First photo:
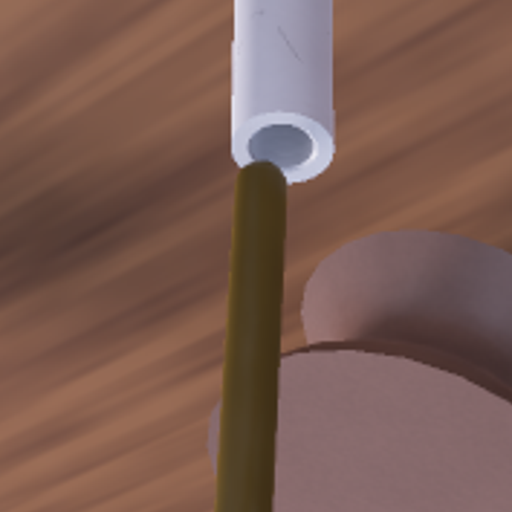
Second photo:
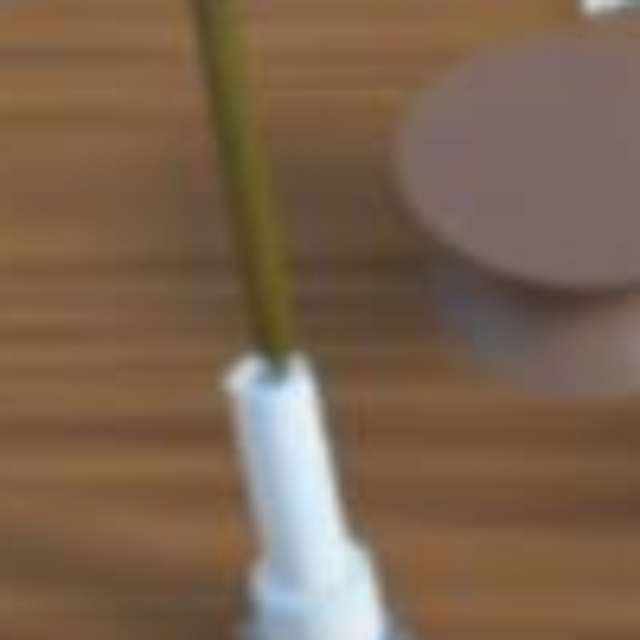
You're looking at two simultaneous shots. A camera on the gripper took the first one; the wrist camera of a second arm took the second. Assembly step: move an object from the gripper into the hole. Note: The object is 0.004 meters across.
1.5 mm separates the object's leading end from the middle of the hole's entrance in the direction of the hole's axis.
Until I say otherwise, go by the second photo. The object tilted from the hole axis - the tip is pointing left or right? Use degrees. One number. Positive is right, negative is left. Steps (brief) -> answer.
Tip at (278, 363)
30 mm back along its center line: (227, 84)
If it were straight, that would be at (218, 83)
The difference has a component of 8.9 px right
At about 10.98 px/mm, that's 8.9 / 10.98 = 0.8 mm
Its tail end leans asin(0.8 / 30) = 2° that way, so its tip points left
=> -2

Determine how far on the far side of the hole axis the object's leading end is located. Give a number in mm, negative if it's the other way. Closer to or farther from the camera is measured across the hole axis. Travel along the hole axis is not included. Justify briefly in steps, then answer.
The second photo: tip at (278, 363), hole at (267, 374)
The first photo: tip at (262, 167), hole at (282, 148)
Let g be the gap along the axis, d the offset away from the second photo's camera, and s the offset to the right in the second photo
s ≈ 1.3 mm
In the second photo it looks 0.8 mm out along the axis: 0.87 g + 0.5 d = 0.8
In the first photo it looks -1.5 mm across the axis (right is positive): 0.84 d - 0.54 s = -1.5
Solving: g = 1.5 mm, d = -1.0 mm
=> -1.0

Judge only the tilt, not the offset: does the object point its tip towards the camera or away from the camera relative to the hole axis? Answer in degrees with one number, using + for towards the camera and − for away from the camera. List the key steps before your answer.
If it were straight, the object would be seen about 60° from end-on
It's seen about 59° from end-on
Its tail end leans 60 - 59 = 1° towards the camera, so its tip points away from the camera
=> -1
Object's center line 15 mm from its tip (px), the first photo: (253, 323)
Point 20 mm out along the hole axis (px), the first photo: (280, 356)
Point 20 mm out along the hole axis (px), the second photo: (227, 192)
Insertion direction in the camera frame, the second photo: [0.22, 0.88, 0.42]
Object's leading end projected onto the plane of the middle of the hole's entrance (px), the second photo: (281, 376)
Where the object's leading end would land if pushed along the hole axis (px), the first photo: (262, 152)
